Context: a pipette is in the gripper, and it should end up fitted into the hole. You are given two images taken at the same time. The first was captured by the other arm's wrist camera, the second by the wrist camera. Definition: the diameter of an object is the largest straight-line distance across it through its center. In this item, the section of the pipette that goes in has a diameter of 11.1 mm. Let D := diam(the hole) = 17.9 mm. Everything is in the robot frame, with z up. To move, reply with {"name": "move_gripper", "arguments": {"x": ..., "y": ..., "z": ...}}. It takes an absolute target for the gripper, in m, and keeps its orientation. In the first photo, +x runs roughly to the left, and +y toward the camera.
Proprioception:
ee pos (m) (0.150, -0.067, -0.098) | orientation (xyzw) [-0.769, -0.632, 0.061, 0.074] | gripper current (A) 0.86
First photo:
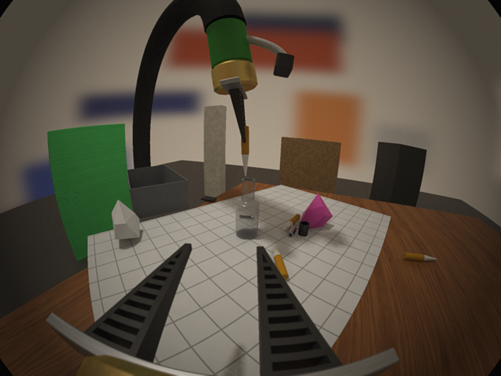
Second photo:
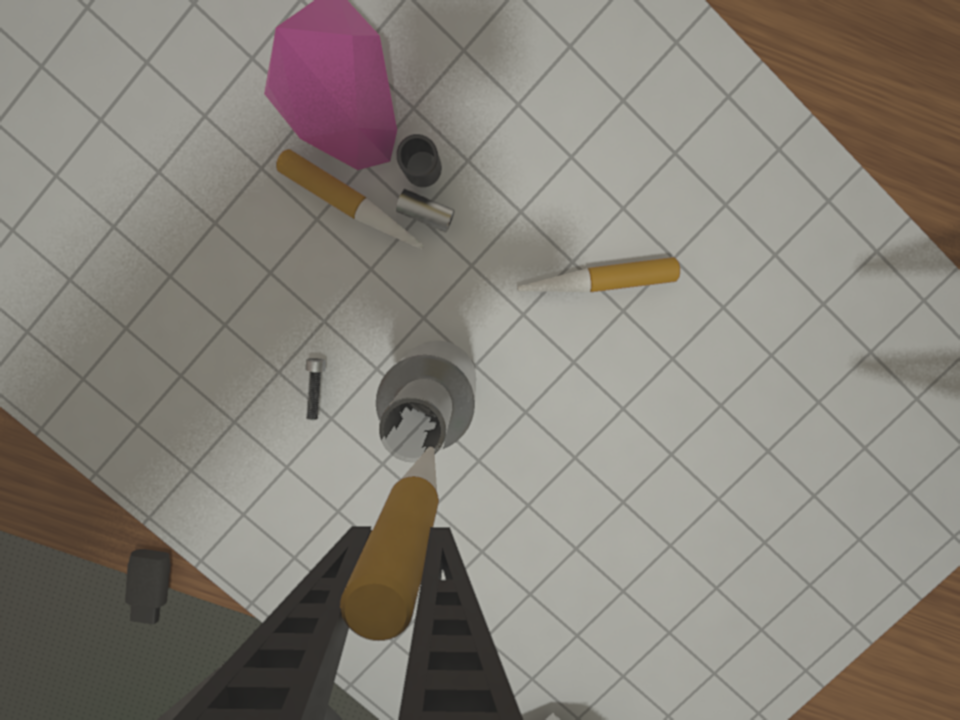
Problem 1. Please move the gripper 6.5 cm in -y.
{"name": "move_gripper", "arguments": {"x": 0.150, "y": -0.132, "z": -0.098}}
